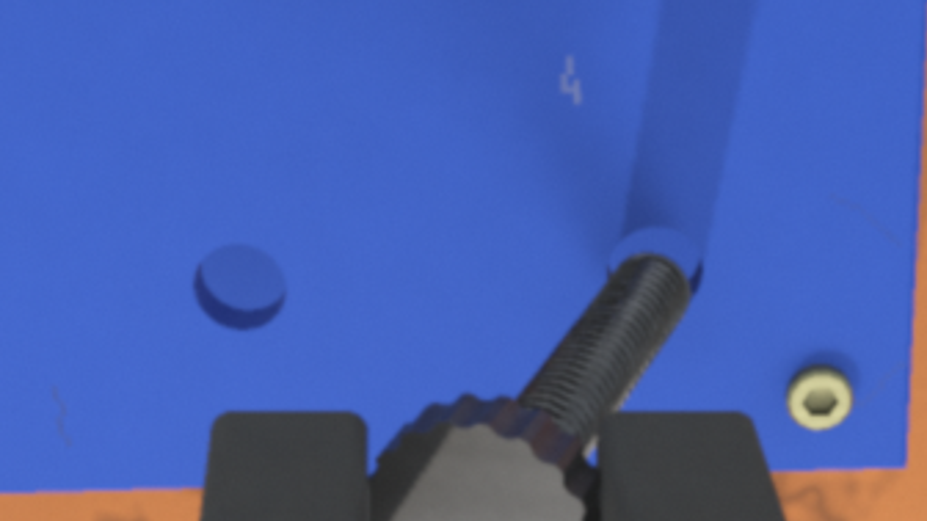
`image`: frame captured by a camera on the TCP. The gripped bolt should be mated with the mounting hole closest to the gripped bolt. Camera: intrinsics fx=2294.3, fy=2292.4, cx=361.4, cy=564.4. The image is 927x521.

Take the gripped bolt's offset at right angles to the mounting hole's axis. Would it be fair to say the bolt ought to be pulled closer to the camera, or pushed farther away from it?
pulled
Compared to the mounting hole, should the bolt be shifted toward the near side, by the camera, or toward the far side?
Toward the near side, 1 mm.
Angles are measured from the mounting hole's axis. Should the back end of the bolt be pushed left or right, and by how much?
Right, 18°
